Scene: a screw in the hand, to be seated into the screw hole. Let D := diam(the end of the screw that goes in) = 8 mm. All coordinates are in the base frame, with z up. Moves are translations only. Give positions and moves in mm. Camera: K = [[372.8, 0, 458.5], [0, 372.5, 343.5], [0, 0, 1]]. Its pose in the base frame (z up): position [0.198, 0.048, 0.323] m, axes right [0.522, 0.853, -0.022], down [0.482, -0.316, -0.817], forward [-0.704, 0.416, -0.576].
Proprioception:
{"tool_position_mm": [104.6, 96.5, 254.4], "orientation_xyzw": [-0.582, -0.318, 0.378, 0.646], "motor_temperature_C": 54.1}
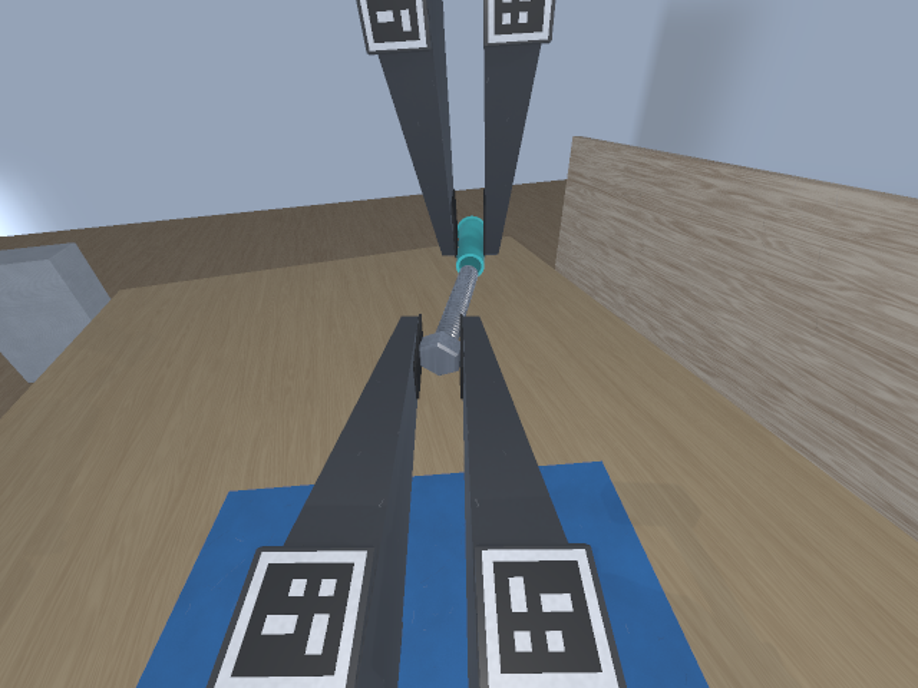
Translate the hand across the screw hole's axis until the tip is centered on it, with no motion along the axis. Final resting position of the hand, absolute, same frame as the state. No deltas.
[104.6, 96.8, 252.6]
